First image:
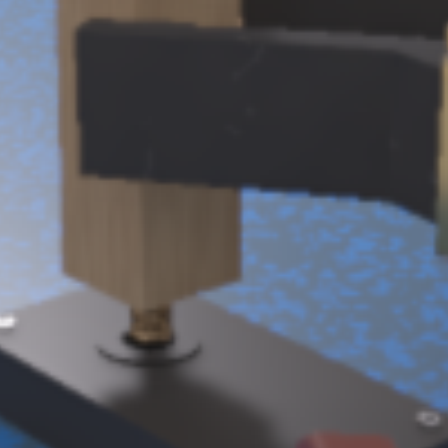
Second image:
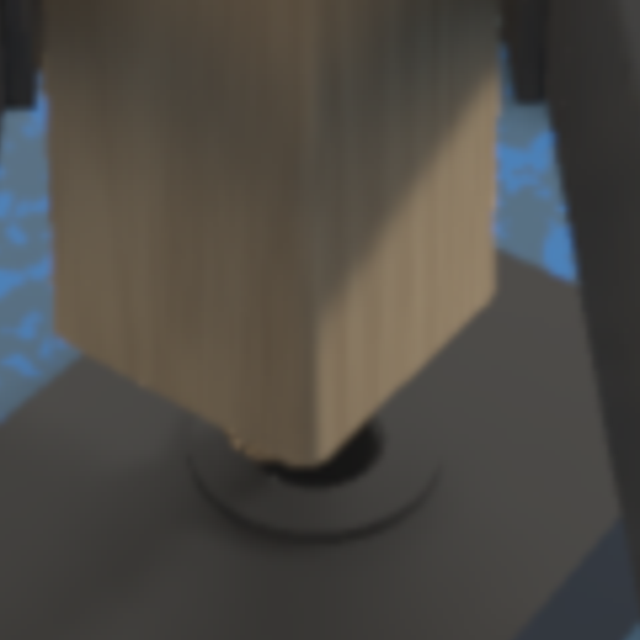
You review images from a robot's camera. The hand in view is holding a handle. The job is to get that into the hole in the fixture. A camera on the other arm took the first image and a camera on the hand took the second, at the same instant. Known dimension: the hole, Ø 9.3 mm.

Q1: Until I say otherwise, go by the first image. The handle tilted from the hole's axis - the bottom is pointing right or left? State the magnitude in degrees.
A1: 0 deg
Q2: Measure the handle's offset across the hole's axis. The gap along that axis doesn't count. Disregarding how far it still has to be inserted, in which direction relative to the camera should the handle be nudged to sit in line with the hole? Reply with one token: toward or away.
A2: away
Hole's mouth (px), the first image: (148, 338)
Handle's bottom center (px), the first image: (151, 332)
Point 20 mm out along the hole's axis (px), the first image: (148, 234)
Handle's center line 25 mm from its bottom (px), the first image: (151, 200)
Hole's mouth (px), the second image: (316, 438)
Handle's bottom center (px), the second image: (275, 425)
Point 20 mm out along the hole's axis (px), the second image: (315, 229)
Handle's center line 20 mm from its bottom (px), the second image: (274, 212)
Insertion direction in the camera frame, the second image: [0.00, 0.89, 0.46]
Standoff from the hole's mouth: 3 mm
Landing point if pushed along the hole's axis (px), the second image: (276, 450)
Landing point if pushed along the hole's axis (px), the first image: (151, 345)
